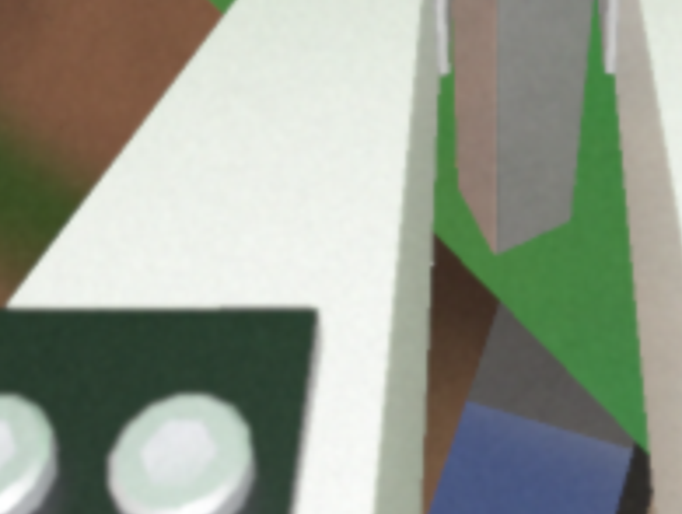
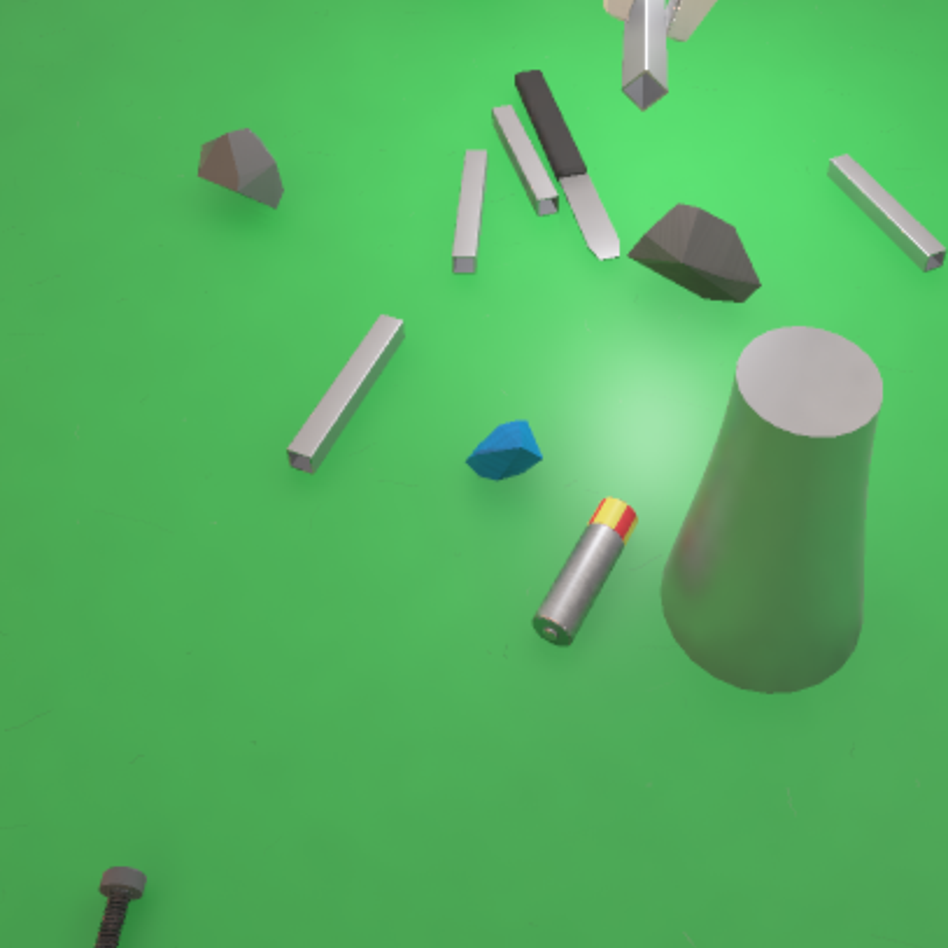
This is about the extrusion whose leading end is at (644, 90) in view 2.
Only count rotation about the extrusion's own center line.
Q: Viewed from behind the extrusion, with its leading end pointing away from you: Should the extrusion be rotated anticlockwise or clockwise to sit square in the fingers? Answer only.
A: Clockwise

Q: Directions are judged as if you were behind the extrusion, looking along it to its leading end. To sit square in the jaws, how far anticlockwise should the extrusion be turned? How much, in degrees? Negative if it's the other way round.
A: -26

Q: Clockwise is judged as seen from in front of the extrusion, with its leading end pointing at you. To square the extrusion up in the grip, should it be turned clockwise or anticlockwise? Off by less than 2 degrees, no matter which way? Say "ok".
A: Anticlockwise
